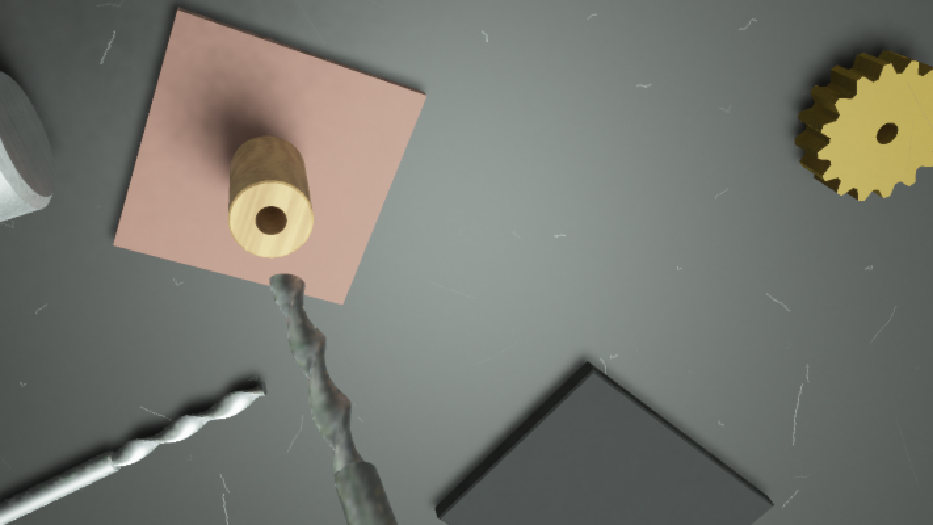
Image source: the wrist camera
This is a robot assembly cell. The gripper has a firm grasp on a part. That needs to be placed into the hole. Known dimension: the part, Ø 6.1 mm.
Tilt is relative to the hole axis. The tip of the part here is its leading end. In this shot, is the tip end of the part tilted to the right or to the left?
It's tilted to the left.
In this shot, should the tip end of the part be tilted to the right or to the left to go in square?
It should be tilted to the right.
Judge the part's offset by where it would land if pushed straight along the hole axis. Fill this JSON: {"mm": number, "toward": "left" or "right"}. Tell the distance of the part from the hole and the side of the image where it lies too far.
{"mm": 1.9, "toward": "right"}
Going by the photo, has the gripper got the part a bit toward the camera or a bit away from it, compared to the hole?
A bit toward the camera, 2.3 mm.
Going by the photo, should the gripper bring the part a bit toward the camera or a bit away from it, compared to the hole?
A bit away from the camera, 2.3 mm.
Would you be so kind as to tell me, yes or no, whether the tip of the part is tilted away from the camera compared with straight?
No
